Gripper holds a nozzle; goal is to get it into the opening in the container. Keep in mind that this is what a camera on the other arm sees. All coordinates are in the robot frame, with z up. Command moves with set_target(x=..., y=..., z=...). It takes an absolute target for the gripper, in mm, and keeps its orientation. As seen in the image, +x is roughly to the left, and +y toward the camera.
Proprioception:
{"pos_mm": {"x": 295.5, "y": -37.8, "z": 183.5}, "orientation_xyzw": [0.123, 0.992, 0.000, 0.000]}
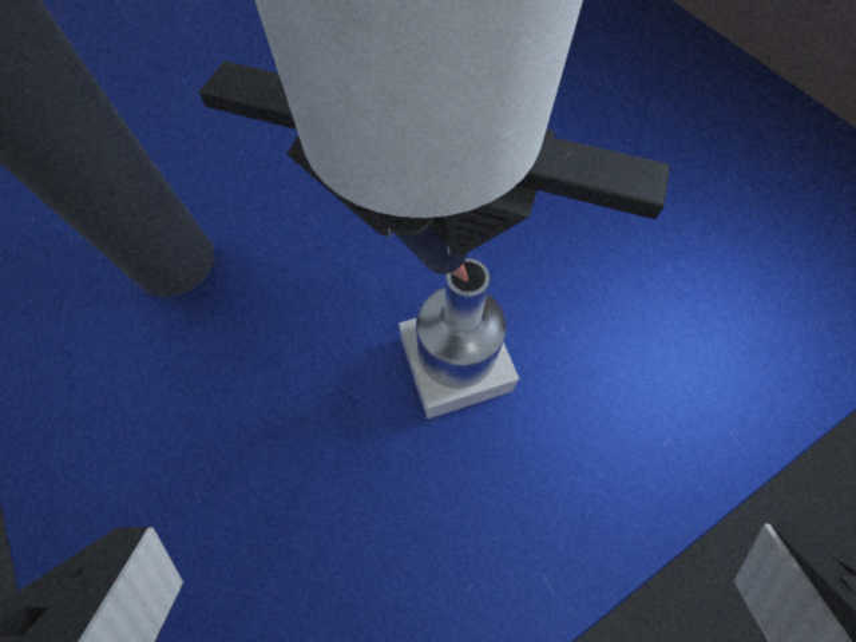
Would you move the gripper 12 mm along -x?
set_target(x=283.5, y=-37.8, z=183.5)
